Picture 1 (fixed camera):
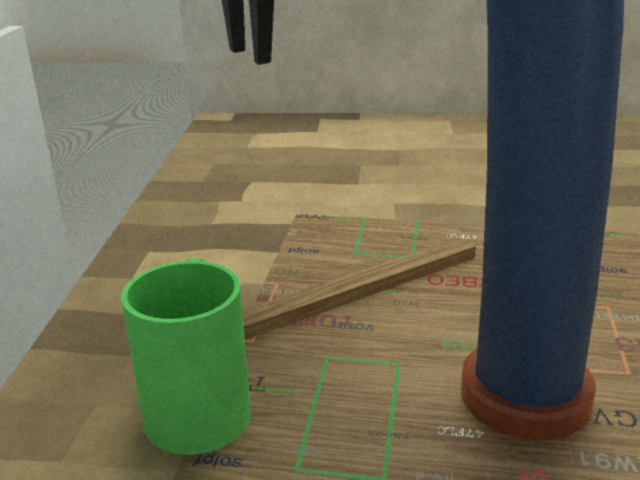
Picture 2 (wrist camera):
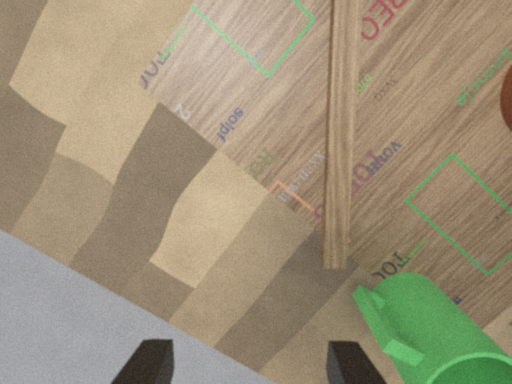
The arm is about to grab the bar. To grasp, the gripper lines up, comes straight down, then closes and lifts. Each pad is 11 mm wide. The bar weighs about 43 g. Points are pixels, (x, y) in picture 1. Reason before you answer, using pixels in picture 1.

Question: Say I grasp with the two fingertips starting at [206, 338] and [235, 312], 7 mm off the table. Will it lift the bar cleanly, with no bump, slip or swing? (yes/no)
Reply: Way in: a finger hits the mug at [191, 259].
Answer: no
